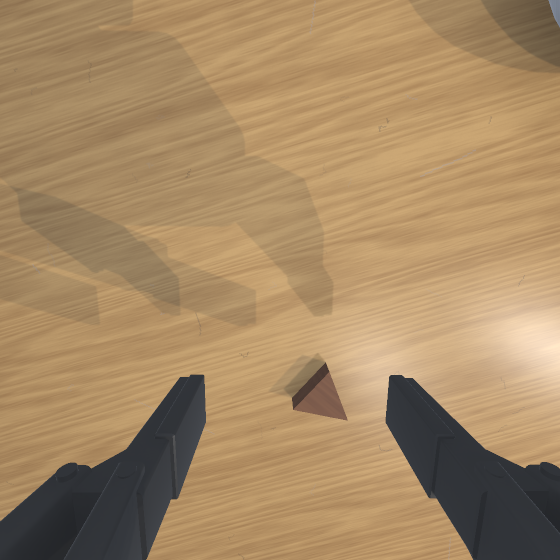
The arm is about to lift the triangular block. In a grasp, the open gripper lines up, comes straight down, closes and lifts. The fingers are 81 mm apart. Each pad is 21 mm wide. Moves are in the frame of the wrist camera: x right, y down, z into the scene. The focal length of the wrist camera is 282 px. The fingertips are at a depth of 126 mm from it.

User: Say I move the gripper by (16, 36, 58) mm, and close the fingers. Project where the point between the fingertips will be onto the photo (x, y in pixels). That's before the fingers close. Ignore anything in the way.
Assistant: (316, 416)

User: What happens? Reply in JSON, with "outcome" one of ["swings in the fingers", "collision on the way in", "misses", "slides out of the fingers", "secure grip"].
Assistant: {"outcome": "secure grip"}
